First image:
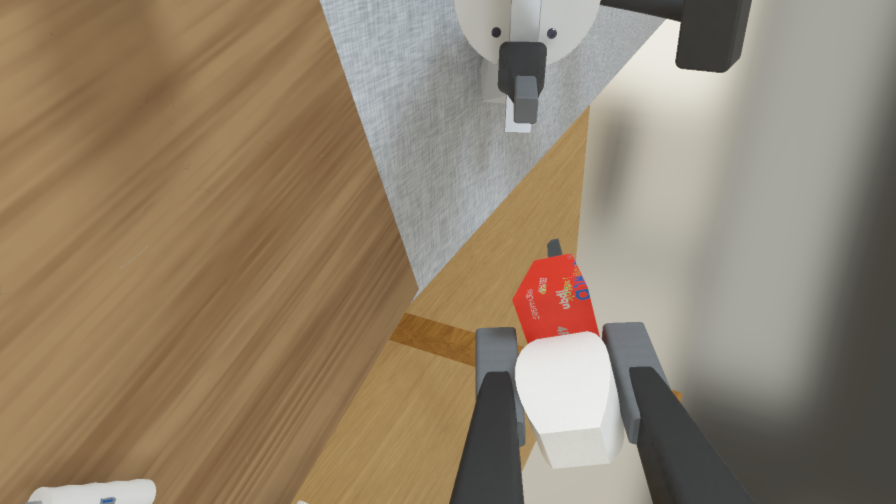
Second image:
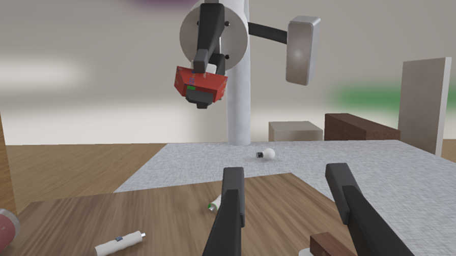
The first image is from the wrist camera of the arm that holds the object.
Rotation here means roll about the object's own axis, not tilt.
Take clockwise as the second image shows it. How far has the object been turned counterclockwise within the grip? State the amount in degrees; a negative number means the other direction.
-14
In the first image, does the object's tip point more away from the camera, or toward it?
Away
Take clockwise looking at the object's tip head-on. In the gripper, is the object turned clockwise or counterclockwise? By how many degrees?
Clockwise, 14°
